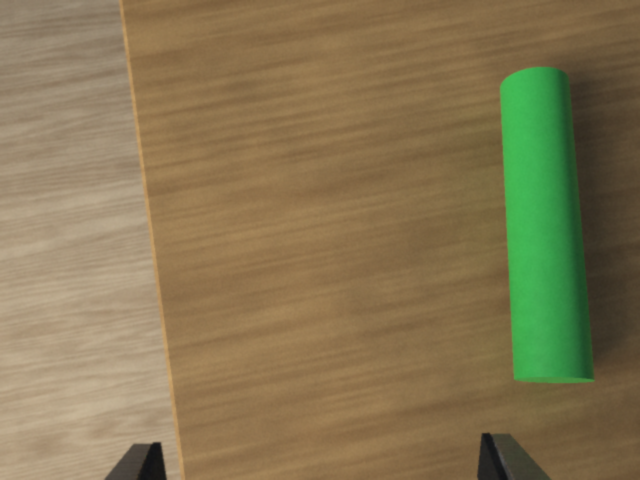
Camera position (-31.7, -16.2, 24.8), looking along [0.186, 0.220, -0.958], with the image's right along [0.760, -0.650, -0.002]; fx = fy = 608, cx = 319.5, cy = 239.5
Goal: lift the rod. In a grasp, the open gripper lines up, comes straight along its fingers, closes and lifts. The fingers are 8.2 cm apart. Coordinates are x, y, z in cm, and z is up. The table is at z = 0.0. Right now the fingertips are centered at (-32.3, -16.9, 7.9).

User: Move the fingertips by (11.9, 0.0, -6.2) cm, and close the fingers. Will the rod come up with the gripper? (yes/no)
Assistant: yes
